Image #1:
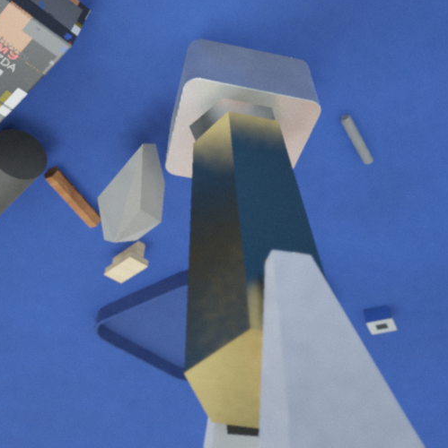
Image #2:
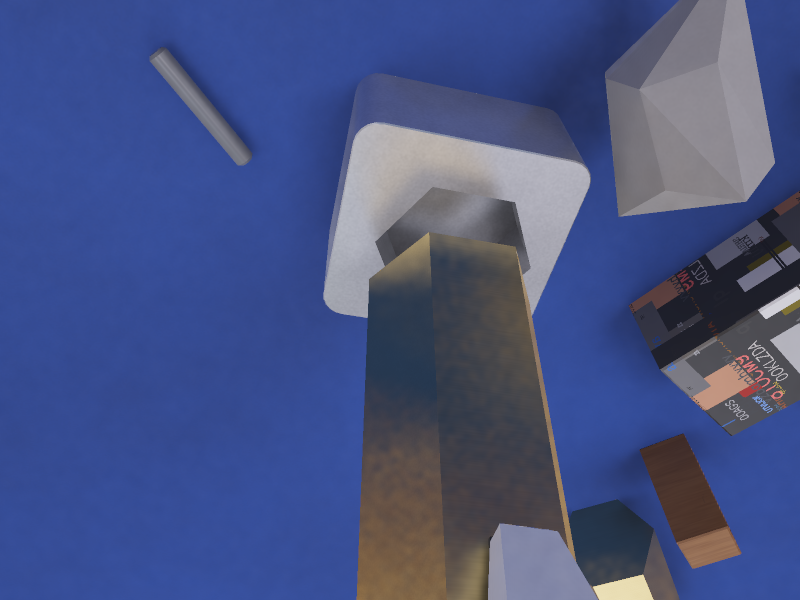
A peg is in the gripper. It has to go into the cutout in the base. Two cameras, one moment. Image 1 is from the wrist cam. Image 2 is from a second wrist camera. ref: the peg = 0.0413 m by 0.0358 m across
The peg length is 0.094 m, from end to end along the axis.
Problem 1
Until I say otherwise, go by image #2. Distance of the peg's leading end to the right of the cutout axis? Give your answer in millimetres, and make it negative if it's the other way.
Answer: -2.3
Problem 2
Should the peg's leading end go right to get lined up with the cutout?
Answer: Yes
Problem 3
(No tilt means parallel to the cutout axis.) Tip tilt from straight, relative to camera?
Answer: 9° toward the camera.
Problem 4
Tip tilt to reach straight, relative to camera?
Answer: 9° away from the camera.
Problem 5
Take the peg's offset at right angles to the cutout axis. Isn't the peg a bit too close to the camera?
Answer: No
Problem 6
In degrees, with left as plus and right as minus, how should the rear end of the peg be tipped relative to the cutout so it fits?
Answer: -3°
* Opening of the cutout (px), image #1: [235, 134]
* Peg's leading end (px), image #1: [241, 152]
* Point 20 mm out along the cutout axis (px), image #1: [237, 167]
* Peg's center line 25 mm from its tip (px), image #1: [247, 191]
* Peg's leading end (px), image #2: [451, 291]
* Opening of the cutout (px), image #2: [454, 255]
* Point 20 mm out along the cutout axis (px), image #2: [462, 302]
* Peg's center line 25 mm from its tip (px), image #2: [457, 373]
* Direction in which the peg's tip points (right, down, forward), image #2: [0.00, -0.74, 0.67]
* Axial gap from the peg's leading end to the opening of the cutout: 13.2 mm
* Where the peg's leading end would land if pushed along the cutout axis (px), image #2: [446, 261]
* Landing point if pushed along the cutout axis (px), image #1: [240, 131]
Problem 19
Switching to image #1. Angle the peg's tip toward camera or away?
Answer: toward
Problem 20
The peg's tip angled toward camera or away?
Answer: away
